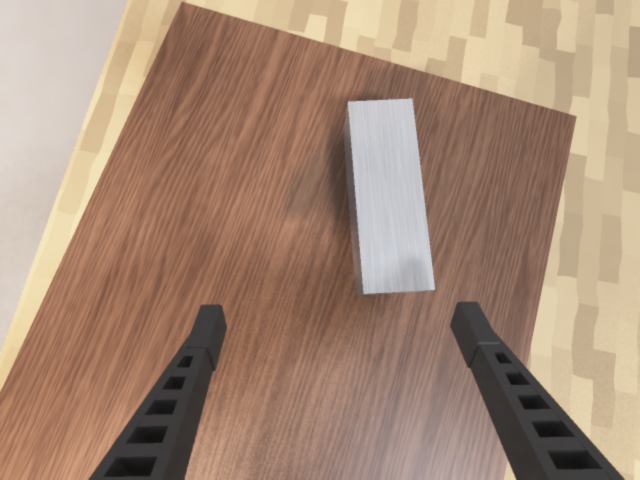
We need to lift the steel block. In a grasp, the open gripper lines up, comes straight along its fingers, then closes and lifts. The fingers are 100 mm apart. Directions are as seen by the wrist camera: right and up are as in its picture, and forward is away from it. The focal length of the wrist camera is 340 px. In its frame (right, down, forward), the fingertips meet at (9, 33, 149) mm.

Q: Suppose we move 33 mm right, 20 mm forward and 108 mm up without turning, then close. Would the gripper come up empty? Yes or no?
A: Yes

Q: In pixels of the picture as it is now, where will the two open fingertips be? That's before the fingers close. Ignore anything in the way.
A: (301, 88) and (502, 88)

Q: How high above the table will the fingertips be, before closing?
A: 65 mm

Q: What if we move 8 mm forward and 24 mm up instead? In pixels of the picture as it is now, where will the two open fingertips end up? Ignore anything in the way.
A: (229, 260) and (445, 258)

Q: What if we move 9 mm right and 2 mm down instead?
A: (245, 320) and (472, 318)
